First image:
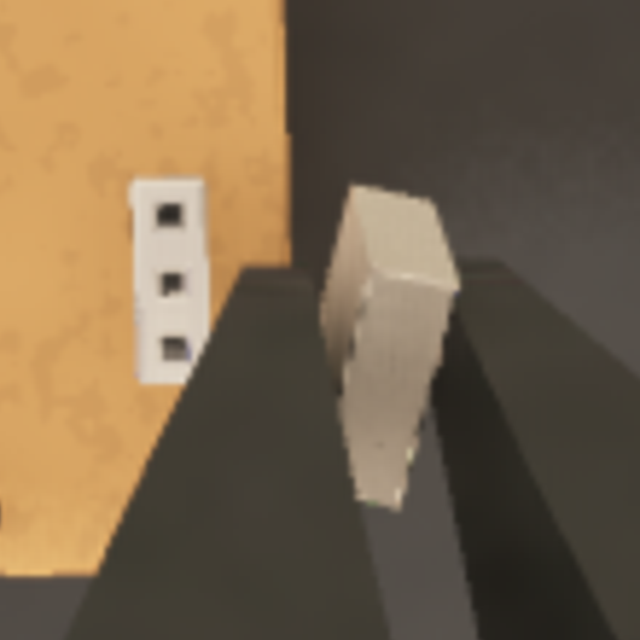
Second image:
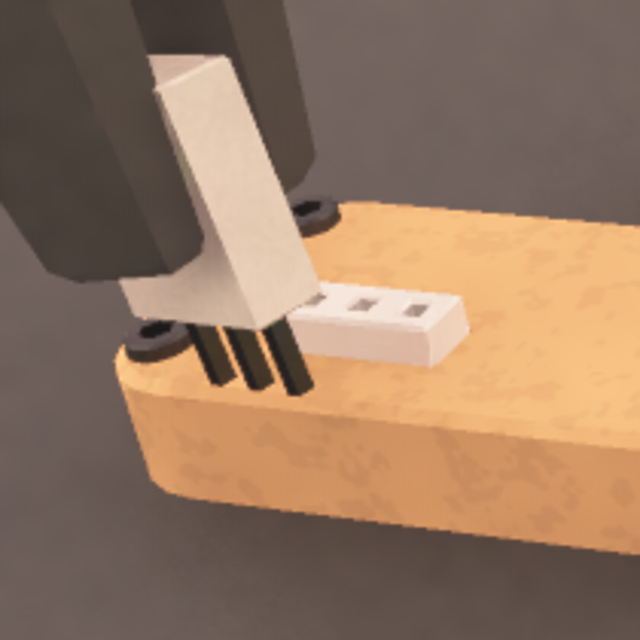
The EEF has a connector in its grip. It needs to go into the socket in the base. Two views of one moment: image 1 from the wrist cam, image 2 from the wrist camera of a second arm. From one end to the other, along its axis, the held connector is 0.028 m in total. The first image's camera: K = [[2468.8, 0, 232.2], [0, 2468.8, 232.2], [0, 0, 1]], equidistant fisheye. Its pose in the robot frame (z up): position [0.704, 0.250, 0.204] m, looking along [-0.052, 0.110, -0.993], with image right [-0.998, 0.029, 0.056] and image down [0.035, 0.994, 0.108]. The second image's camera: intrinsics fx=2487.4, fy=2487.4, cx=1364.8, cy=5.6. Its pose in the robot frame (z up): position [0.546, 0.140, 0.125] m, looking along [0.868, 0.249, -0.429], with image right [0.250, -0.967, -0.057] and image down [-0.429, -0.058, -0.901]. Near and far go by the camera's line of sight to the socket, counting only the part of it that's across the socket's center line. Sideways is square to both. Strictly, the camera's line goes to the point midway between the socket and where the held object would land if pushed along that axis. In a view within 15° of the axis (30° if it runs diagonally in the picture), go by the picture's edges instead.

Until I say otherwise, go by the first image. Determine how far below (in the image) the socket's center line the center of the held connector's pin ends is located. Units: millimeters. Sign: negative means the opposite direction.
-1
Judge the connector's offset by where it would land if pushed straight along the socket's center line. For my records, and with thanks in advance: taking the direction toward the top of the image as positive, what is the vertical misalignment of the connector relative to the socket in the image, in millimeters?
+1 mm
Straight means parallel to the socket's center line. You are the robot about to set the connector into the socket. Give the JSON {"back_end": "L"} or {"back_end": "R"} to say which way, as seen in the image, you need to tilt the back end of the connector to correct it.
{"back_end": "R"}
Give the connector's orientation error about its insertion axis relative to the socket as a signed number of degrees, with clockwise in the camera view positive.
15°
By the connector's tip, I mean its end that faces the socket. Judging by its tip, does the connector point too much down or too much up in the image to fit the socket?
up
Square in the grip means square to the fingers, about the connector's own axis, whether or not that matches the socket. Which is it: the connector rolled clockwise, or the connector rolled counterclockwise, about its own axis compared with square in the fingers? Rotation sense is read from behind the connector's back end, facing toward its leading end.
clockwise
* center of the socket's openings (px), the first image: [172, 283]
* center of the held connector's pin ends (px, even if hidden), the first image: [358, 266]
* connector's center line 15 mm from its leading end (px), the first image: [371, 328]
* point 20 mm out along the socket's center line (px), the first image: [181, 320]
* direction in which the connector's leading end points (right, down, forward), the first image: [-0.01, -0.28, 0.96]
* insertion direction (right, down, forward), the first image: [-0.06, -0.11, 0.99]
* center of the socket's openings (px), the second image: [362, 302]
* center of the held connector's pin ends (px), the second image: [262, 386]
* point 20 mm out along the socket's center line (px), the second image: [306, 96]
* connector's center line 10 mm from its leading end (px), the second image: [216, 276]
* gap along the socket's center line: 1 mm
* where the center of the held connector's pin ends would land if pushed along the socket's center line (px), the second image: [266, 398]
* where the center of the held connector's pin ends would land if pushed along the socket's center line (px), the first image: [357, 264]
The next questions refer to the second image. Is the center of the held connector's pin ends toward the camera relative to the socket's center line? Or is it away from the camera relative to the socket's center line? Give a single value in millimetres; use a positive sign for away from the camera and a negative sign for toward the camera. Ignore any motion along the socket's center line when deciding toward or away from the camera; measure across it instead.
-11
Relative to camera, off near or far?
Near
